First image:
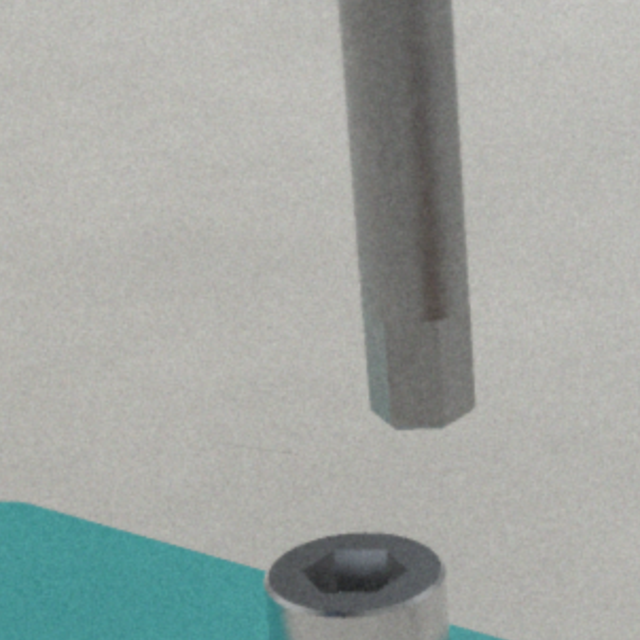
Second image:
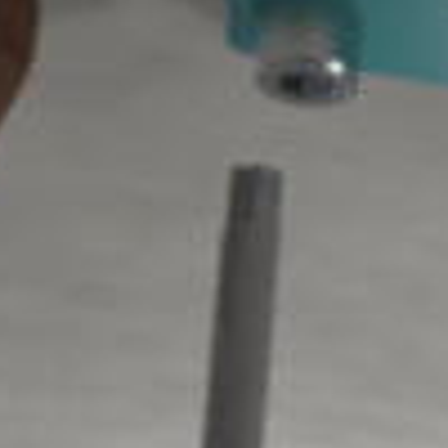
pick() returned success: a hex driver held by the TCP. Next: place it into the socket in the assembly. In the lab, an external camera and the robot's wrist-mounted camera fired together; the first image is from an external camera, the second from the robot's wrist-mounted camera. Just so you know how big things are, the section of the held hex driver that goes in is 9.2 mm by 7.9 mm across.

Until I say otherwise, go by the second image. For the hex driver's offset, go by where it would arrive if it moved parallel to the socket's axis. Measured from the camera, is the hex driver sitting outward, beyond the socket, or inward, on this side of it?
Outward

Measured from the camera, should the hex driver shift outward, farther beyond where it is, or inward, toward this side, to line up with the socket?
Inward

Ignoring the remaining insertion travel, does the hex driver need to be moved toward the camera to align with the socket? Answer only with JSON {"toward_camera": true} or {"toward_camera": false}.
{"toward_camera": true}

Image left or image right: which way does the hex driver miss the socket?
Image left
